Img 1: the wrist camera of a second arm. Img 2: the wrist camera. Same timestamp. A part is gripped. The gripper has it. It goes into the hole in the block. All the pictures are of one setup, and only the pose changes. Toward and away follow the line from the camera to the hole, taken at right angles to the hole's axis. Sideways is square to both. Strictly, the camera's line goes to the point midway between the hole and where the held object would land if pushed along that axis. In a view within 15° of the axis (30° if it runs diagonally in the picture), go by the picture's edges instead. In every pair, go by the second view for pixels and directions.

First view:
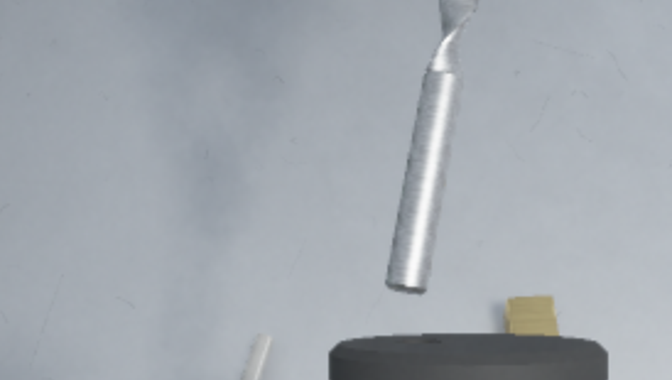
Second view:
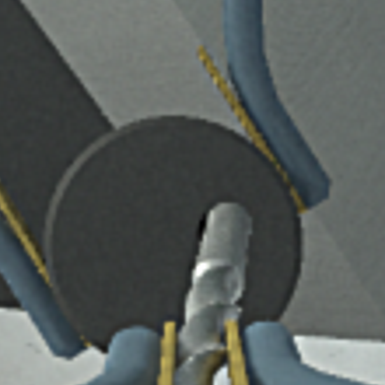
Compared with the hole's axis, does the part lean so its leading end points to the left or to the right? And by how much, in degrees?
right, 4°
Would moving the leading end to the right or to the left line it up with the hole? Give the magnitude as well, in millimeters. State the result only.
left, 1.2 mm
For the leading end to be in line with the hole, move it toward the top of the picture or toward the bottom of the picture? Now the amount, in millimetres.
down, 1.5 mm
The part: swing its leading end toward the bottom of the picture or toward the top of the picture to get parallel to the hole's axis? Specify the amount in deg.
down, 12°

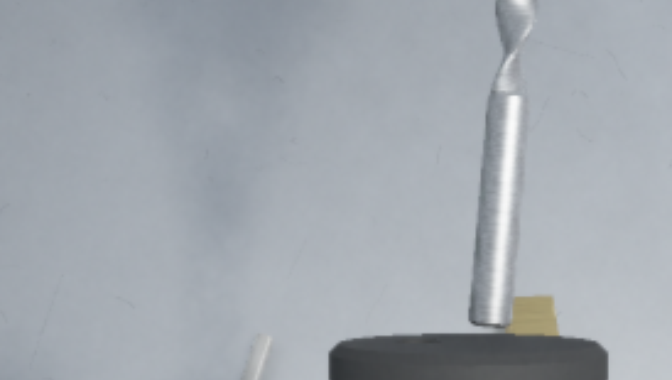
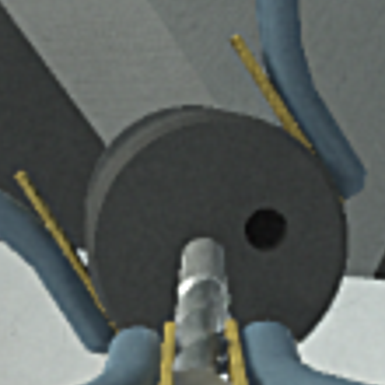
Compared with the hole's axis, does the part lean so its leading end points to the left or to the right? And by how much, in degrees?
right, 5°
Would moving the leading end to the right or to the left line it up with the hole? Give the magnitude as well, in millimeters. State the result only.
right, 9.6 mm
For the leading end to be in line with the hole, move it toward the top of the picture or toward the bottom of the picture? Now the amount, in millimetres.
up, 3.8 mm
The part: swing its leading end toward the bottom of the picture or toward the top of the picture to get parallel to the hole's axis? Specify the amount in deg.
down, 1°

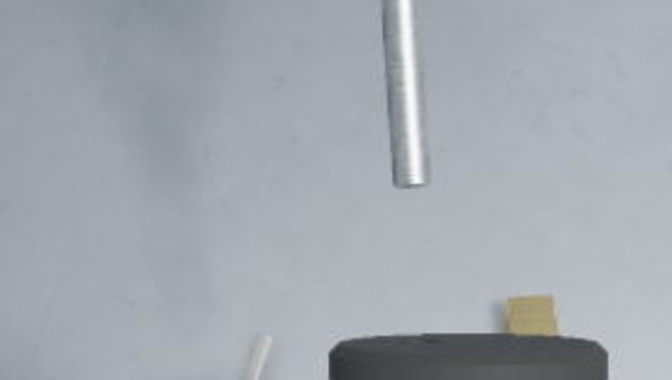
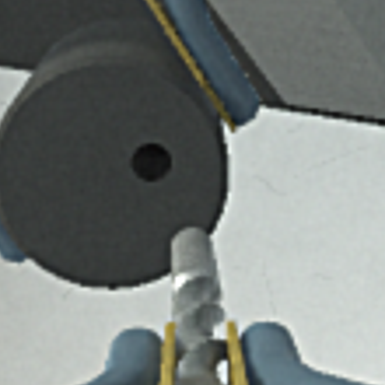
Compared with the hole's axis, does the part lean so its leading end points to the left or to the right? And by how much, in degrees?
0°
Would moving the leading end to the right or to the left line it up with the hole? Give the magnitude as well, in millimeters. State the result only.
left, 6.3 mm
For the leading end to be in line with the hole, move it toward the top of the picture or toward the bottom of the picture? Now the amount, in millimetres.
up, 7.4 mm
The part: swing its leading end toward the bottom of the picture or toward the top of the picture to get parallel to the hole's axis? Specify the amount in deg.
up, 7°

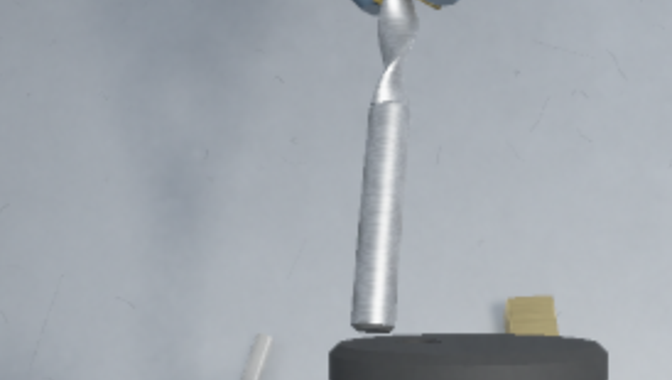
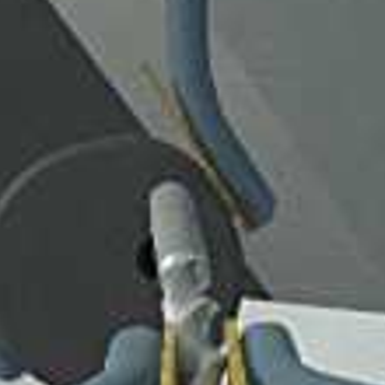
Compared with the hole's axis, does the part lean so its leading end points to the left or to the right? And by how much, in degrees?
left, 4°
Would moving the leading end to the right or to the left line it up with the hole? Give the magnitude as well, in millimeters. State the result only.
left, 1.8 mm
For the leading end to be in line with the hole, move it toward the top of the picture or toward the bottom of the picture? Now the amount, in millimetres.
down, 8.5 mm
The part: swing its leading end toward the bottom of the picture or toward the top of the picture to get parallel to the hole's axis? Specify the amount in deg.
down, 12°

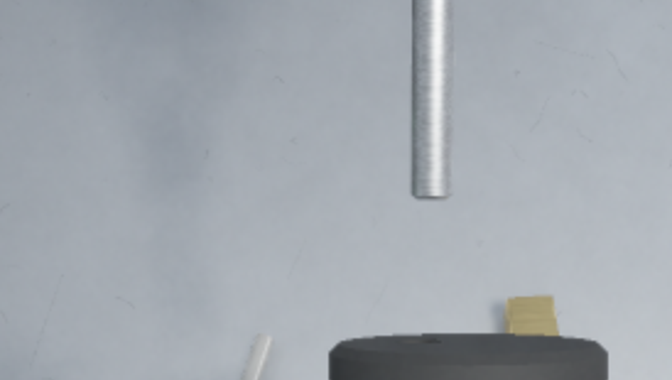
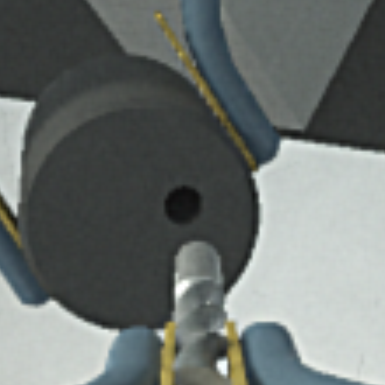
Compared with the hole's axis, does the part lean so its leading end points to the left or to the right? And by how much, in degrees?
right, 3°
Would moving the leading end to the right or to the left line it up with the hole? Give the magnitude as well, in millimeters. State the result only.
right, 1.3 mm
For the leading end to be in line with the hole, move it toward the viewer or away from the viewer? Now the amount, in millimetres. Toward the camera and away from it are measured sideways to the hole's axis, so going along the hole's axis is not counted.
toward, 2.7 mm
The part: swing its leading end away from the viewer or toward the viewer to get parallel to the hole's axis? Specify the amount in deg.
toward, 11°
